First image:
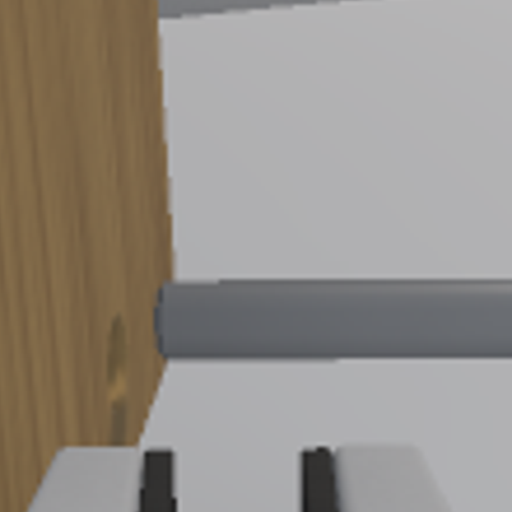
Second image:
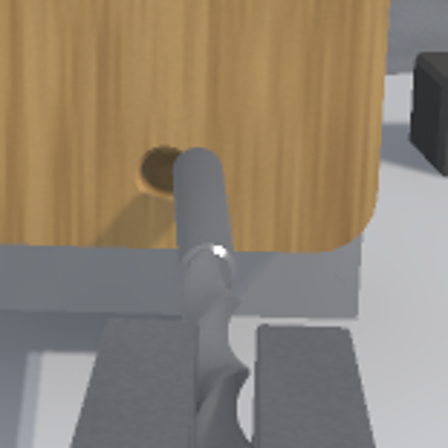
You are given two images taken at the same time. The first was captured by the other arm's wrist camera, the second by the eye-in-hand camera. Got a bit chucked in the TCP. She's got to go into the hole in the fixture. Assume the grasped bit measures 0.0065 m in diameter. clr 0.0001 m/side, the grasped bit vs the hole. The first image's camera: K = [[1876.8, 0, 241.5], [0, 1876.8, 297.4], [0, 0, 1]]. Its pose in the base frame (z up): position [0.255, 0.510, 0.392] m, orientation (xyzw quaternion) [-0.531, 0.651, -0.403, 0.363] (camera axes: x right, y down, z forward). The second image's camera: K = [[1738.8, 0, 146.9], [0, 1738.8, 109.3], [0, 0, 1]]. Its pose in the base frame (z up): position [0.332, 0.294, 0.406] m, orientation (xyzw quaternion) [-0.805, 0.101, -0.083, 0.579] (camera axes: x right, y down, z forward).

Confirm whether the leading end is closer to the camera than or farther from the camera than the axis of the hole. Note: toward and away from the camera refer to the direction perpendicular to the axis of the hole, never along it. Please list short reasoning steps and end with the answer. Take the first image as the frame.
The first image: leading end at [158, 320], hole at [117, 364]
The second image: leading end at [197, 169], hole at [165, 175]
Let g be the gap along the axis, d the offset away from the first image's camera, and s the offset downward in the first image
s ≈ -3.6 mm
In the first image it looks 3.3 mm out along the axis: 0.98 g + 0.2 d = 3.3
In the second image it looks 4.1 mm across the axis (right is positive): 0.92 d - 0.39 s = 4.1
Solving: g = 2.8 mm, d = 2.9 mm
=> Farther

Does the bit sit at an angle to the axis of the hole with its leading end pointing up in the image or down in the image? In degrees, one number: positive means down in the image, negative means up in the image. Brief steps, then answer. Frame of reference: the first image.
Leading end at [158, 320]
20 mm back along its center line: [404, 319]
If it were straight, that would be at [404, 323]
The difference has a component of 4.2 px up in the image
At about 12.41 px/mm, that's 4.2 / 12.41 = 0.3 mm
Its rear end leans asin(0.3 / 20) = 1° that way, so its leading end points down in the image
=> 1

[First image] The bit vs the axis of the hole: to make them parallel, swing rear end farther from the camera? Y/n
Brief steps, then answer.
If it were straight, the bit would be seen about 80° from end-on
It's seen about 82° from end-on
Its rear end leans 82 - 80 = 2° farther from the camera, so its leading end points closer to the camera
=> No

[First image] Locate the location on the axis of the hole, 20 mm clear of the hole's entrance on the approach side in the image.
[366, 368]

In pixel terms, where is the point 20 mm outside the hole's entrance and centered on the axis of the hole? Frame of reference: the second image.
[160, 233]

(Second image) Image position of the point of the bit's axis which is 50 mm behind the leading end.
[214, 341]

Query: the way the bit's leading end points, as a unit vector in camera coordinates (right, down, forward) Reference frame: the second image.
[-0.01, -0.32, 0.95]

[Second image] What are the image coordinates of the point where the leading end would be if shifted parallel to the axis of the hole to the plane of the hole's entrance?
[197, 162]

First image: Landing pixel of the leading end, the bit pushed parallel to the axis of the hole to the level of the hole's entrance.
[125, 319]
